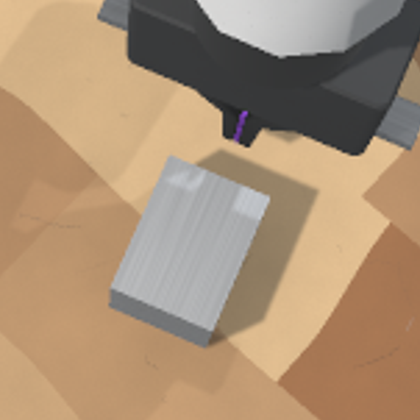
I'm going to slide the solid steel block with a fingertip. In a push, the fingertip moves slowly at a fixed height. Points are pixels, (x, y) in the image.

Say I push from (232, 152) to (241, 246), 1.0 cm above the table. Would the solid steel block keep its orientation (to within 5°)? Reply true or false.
false
